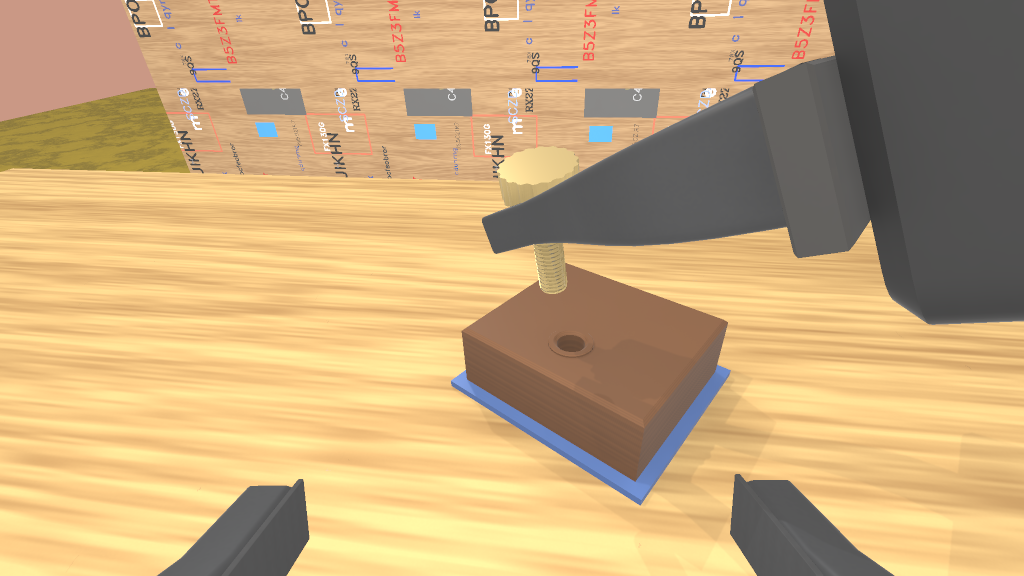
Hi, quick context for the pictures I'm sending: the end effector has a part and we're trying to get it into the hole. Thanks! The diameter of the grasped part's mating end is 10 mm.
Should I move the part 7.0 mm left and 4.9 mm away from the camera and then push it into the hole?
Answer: Not yet. That move goes the wrong way. Tilt the part's top 6° right and 9° away from the camera, pivoting on its leading end. Move the part 7.0 mm right and 4.9 mm away from the camera. Then push it straight in.
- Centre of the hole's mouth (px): (571, 340)
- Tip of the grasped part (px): (553, 285)
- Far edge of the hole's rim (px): (571, 332)
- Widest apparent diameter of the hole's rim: 28 px
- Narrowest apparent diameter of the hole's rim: 17 px
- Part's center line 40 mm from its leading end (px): (540, 184)
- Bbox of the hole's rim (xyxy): [556, 332, 585, 349]
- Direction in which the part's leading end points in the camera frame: [0.15, 0.75, 0.65]
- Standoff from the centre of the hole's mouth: 28.2 mm
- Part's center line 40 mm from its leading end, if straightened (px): (555, 175)
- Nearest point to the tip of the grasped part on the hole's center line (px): (573, 279)
